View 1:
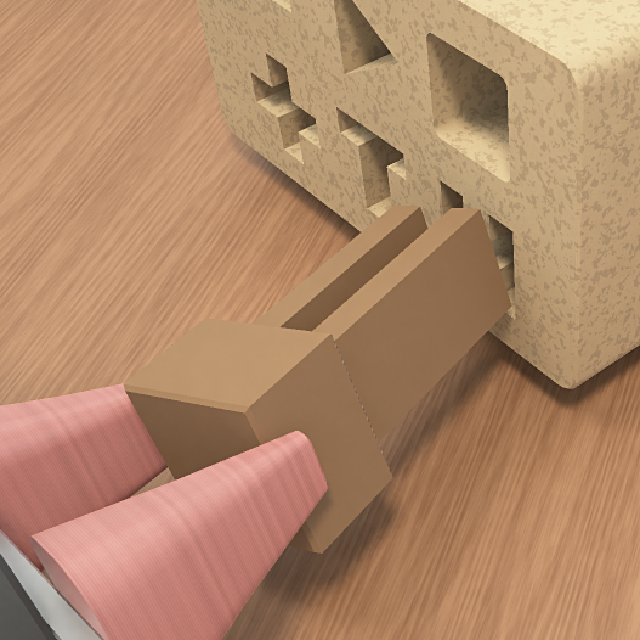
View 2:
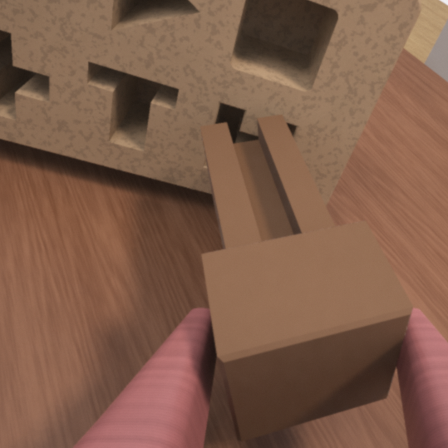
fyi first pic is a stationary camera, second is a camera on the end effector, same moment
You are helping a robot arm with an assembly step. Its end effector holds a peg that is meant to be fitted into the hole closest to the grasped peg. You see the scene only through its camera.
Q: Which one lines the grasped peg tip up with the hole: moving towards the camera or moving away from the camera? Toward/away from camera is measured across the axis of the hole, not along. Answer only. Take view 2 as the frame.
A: Away
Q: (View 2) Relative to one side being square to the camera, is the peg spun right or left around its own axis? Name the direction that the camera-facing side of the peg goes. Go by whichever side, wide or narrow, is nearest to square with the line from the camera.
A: Right
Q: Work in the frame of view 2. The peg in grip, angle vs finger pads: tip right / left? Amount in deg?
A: Left, 16 degrees
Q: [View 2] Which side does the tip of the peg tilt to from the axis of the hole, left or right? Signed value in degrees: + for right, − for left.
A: -16
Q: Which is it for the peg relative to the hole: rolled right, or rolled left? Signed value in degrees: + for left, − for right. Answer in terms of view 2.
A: 19
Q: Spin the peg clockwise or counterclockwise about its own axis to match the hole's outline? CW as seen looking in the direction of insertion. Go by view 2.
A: Clockwise
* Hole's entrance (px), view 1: (477, 249)
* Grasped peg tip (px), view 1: (455, 253)
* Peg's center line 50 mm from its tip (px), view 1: (342, 358)
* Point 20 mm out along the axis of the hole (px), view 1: (420, 282)
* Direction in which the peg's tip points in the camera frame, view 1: [0.51, -0.61, 0.61]
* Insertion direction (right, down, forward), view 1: [0.73, -0.51, 0.46]
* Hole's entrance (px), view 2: (249, 147)
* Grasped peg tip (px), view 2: (244, 152)
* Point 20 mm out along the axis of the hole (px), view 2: (243, 176)
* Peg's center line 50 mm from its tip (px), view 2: (274, 245)
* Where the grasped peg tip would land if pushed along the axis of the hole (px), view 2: (246, 143)
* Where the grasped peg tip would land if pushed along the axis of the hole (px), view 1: (473, 243)
